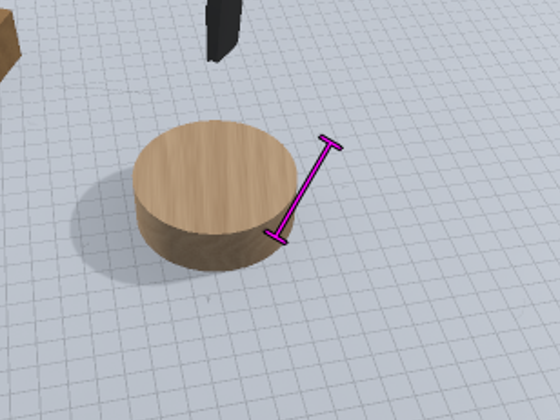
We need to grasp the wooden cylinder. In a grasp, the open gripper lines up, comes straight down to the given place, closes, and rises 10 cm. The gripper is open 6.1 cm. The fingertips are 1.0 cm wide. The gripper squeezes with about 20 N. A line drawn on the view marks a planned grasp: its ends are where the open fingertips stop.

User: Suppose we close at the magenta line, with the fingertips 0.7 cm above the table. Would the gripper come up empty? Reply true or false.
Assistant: true
